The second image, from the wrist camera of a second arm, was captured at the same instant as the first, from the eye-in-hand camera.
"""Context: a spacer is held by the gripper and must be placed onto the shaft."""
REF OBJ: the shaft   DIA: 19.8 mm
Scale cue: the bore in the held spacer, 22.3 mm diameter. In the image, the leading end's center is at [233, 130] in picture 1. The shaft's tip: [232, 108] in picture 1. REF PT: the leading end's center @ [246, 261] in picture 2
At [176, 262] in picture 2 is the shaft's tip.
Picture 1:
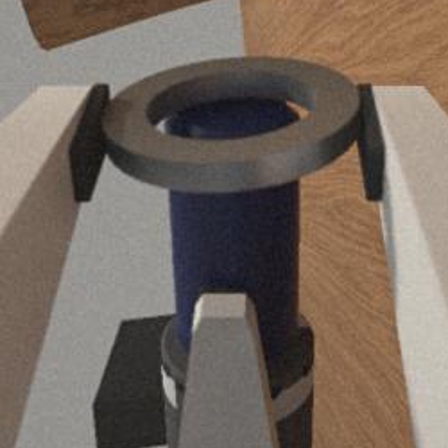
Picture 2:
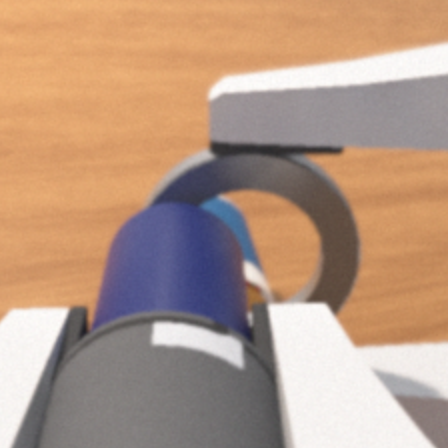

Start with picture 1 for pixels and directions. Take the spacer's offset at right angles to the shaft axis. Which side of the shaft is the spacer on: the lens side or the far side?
the lens side
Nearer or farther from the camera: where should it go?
farther
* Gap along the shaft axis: 1 mm
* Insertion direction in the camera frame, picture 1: [-0.01, 0.91, 0.43]
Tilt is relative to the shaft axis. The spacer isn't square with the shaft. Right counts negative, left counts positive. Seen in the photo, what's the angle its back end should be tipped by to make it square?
-4°
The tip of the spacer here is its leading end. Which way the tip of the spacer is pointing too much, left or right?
It points too much to the right.
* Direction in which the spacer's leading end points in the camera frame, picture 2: [0.01, 0.53, -0.85]
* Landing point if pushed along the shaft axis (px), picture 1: [233, 139]
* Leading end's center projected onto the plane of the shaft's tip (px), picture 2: [247, 265]
